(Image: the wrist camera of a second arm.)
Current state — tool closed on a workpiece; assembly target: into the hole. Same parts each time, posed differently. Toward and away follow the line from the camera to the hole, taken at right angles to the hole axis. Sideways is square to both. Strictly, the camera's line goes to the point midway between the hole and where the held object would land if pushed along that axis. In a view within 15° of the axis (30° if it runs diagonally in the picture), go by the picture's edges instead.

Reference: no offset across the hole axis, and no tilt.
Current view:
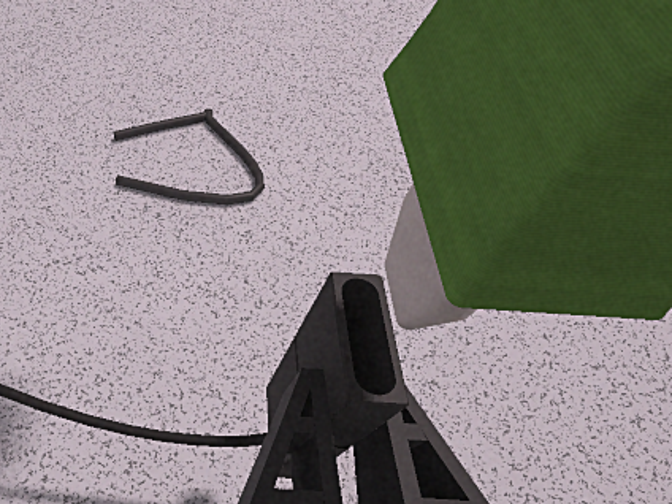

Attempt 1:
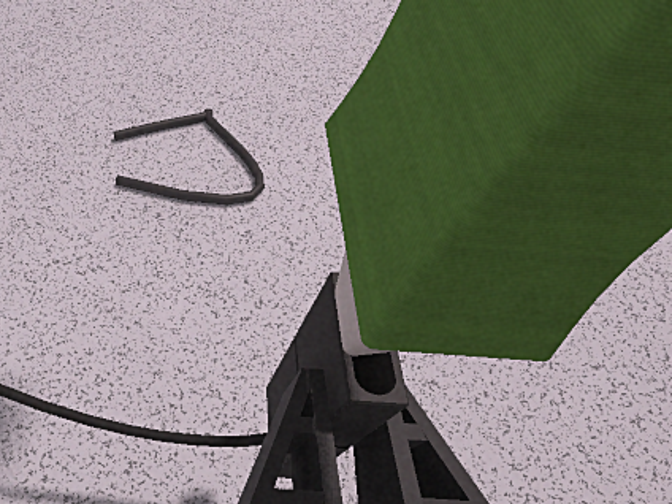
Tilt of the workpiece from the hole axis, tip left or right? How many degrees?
1 degree left

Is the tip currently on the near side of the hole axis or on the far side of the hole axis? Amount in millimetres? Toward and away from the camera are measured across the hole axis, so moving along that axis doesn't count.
4 mm to the near side

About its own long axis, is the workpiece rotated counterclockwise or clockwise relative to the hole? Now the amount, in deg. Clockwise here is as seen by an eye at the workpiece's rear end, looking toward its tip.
0 degrees
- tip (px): [348, 319]

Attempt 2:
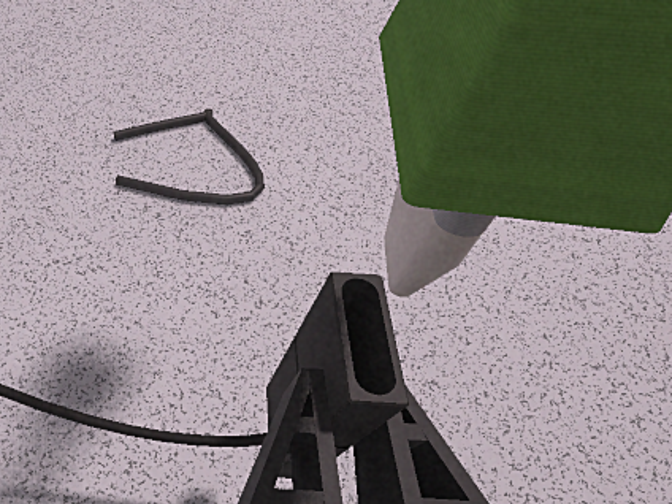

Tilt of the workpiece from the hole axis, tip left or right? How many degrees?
6 degrees right

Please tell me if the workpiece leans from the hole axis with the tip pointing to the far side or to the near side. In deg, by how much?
4 degrees to the near side

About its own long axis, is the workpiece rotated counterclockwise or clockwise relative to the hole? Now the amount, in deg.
9 degrees clockwise
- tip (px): [397, 263]

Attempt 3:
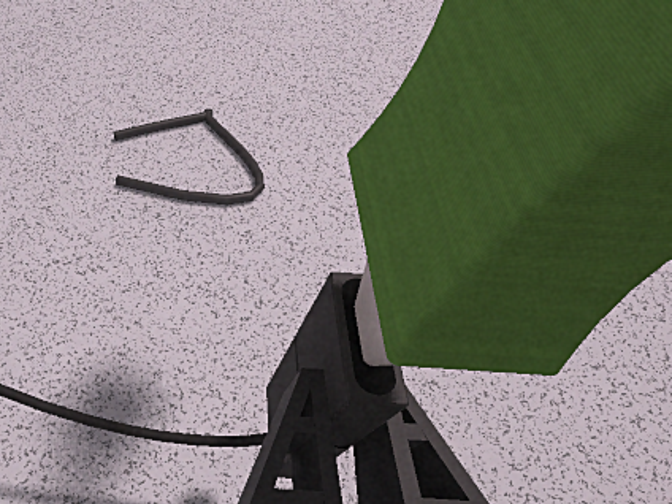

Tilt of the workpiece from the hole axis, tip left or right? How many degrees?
0 degrees

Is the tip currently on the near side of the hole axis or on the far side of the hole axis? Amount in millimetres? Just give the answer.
0 mm

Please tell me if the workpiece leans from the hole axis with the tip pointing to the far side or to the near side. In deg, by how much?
0 degrees

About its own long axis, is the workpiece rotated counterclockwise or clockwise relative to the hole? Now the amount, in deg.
0 degrees
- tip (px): [367, 332]
